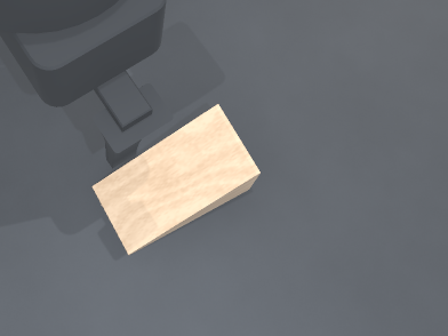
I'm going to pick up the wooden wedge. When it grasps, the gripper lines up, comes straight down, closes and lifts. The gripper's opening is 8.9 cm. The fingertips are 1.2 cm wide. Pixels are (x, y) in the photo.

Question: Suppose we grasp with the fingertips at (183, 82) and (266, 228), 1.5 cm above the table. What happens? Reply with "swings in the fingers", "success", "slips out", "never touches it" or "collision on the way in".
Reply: success
